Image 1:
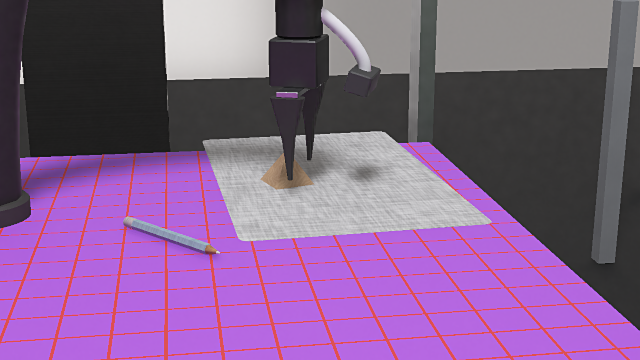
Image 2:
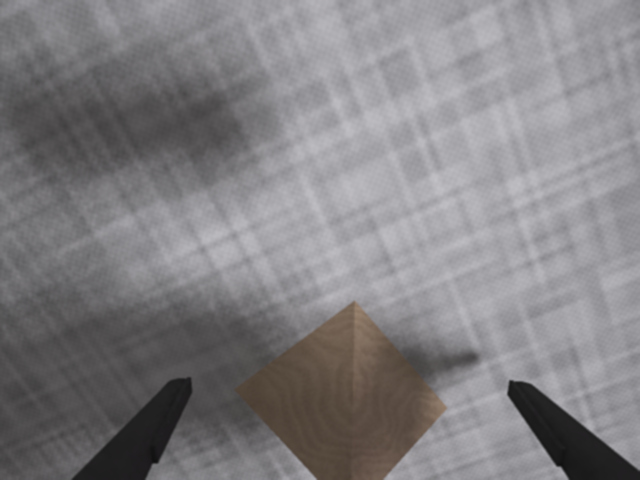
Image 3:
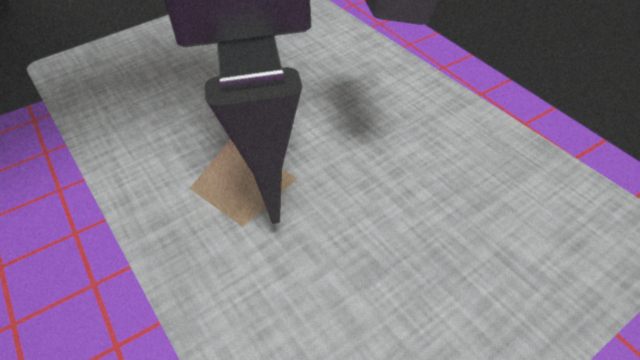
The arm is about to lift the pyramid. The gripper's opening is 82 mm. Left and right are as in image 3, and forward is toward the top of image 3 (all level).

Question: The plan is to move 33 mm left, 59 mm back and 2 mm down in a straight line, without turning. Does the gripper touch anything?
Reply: Yes
